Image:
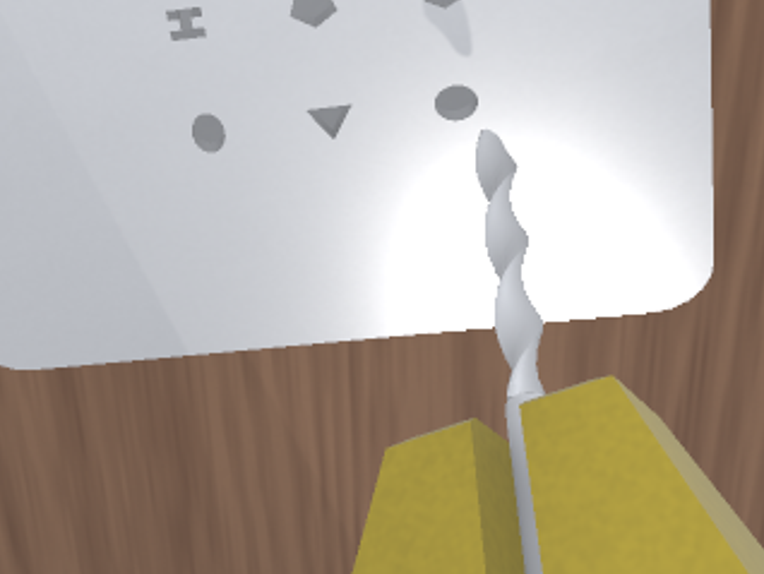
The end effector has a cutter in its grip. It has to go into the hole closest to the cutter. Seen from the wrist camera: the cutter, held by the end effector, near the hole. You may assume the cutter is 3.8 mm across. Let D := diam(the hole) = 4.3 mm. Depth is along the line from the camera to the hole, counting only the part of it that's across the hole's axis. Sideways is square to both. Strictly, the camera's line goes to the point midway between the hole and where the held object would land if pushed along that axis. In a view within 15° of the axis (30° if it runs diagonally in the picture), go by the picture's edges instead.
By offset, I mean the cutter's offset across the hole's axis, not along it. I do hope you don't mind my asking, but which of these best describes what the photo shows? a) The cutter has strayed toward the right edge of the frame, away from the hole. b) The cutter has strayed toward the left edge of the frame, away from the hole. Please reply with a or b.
a
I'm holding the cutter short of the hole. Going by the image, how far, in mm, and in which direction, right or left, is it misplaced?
2.2 mm, right
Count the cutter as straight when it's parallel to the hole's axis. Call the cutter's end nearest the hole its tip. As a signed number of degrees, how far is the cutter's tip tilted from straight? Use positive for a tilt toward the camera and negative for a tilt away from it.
+2°
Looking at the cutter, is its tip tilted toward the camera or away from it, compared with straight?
toward
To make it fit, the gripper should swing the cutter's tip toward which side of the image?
Left
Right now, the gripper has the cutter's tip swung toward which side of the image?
Right
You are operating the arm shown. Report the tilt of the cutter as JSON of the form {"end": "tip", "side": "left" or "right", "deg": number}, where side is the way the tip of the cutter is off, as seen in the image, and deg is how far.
{"end": "tip", "side": "right", "deg": 7}
